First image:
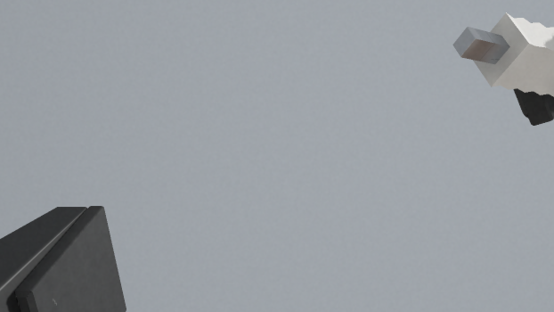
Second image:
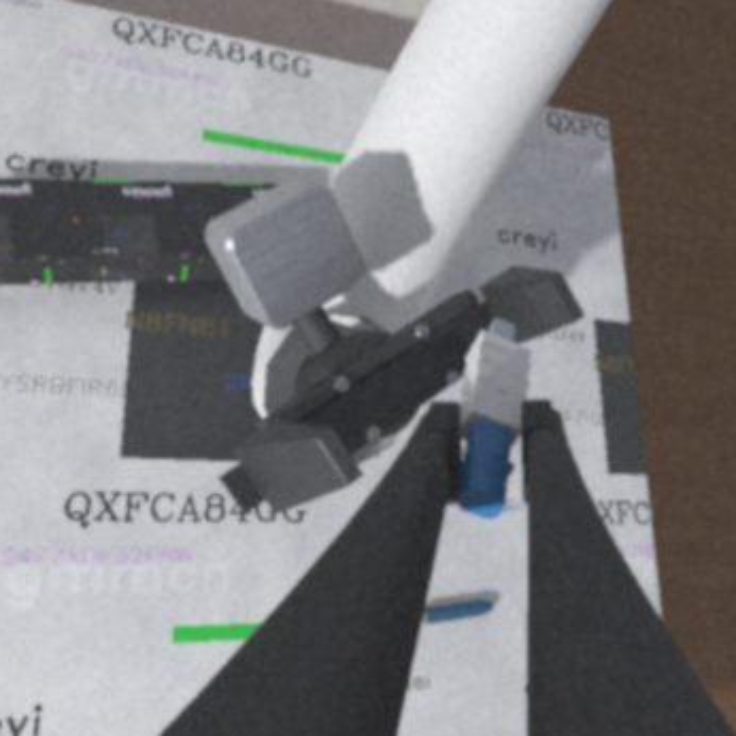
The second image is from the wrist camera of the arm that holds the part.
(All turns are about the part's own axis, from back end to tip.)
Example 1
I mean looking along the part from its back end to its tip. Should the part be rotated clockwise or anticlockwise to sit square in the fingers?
Anticlockwise
